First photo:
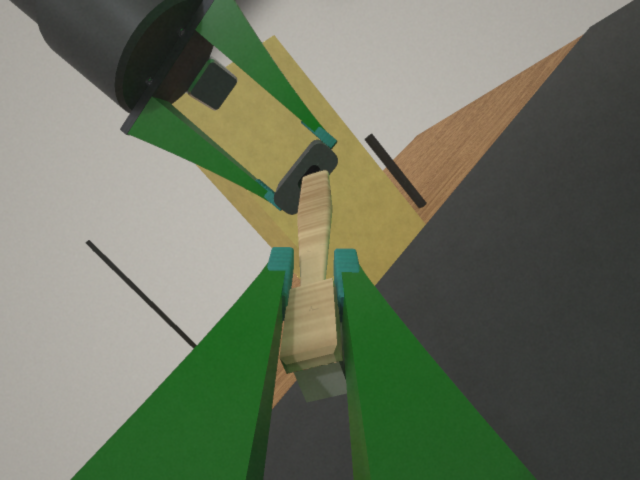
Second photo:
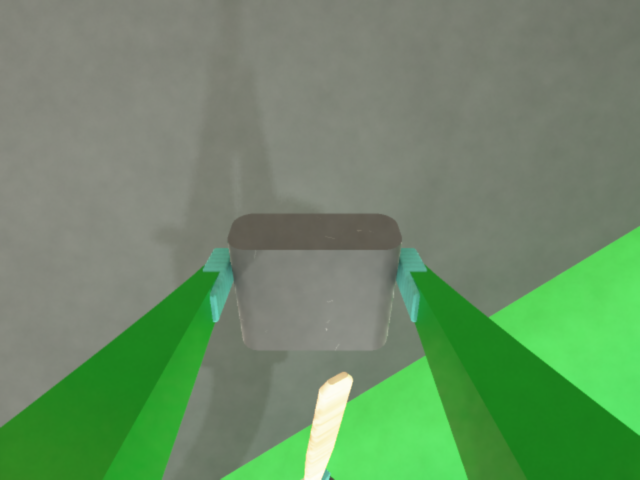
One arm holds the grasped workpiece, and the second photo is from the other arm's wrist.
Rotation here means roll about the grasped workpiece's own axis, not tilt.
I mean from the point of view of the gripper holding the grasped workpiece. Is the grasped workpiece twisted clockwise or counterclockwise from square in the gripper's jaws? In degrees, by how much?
19° counterclockwise

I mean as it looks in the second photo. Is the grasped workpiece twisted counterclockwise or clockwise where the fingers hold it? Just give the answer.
clockwise

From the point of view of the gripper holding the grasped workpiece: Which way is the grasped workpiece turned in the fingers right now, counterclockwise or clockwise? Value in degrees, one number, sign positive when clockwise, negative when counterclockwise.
-19
